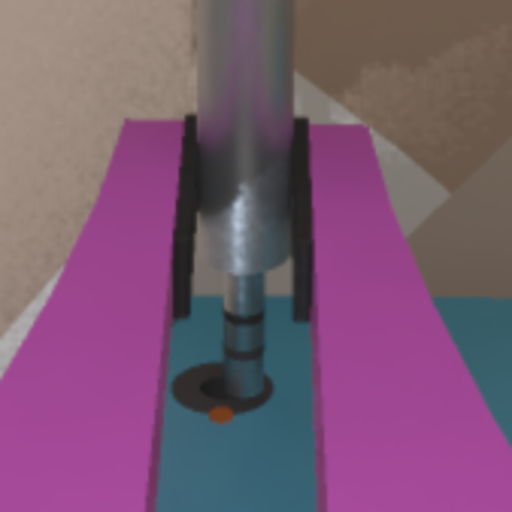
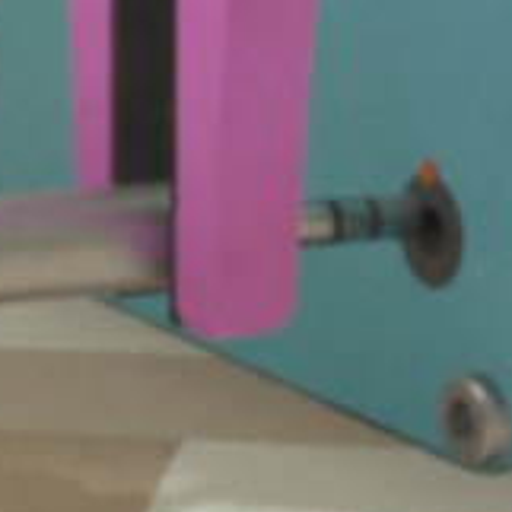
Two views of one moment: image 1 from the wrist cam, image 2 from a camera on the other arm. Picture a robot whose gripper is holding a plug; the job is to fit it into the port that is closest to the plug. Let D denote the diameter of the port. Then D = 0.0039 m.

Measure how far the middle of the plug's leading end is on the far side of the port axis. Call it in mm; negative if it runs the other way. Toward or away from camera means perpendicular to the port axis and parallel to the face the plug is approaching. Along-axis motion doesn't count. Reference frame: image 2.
1.5
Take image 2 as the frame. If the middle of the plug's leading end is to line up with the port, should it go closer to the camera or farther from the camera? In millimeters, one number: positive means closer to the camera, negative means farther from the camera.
1.5
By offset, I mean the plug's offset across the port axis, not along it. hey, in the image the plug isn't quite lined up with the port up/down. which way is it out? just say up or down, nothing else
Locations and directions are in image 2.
up
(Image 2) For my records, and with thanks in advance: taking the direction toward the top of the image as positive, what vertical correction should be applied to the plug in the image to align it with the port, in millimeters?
-1.4 mm
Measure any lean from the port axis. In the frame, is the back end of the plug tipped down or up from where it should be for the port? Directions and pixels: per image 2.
up
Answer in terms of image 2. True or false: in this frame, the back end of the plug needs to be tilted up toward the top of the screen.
False
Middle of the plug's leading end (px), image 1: (243, 391)
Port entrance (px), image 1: (222, 388)
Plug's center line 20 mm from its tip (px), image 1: (244, 186)
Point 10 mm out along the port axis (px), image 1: (222, 286)
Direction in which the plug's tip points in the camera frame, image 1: [-0.01, 0.90, 0.44]
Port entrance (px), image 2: (430, 231)
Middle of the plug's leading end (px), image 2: (414, 215)
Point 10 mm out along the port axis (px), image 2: (321, 246)
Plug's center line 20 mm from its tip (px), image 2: (192, 233)
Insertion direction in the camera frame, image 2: [0.83, -0.05, 0.56]
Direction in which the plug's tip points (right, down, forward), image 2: [0.83, -0.01, 0.56]
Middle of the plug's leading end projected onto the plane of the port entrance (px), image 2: (417, 214)
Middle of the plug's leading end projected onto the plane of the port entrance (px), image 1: (243, 393)
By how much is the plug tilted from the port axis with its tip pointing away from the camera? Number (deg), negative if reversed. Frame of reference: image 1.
2.6
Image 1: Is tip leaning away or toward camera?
away
